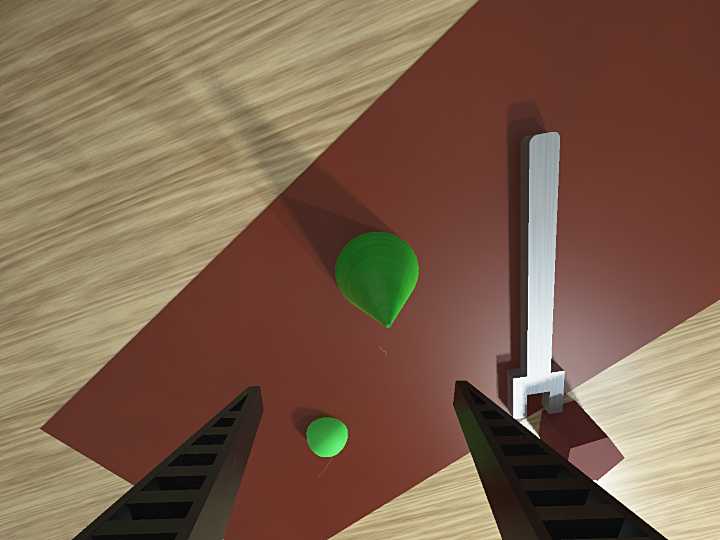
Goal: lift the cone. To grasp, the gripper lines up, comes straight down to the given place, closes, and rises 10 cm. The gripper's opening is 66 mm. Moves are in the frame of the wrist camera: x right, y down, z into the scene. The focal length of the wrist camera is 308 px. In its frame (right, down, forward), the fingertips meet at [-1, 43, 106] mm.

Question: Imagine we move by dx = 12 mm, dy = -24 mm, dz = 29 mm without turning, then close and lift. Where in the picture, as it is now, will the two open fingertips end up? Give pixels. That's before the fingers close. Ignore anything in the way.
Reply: [311, 315] and [461, 312]

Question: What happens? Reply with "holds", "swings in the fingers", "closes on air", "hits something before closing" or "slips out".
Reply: holds

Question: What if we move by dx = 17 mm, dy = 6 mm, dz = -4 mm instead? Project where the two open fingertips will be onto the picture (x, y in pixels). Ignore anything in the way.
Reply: [308, 422] and [507, 416]

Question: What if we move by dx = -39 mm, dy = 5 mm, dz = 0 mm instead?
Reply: [147, 413] and [340, 407]

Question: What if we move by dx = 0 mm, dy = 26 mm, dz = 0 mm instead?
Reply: [261, 473] and [454, 467]

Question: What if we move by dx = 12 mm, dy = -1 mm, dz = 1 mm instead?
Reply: [297, 394] and [487, 389]

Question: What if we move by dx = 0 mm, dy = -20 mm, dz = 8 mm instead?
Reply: [268, 334] and [447, 330]

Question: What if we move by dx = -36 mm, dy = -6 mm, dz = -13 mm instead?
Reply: [128, 395] and [349, 389]

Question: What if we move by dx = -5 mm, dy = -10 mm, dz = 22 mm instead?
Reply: [266, 351] and [426, 347]

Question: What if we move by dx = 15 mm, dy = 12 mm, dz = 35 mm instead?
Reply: [318, 392] and [463, 388]
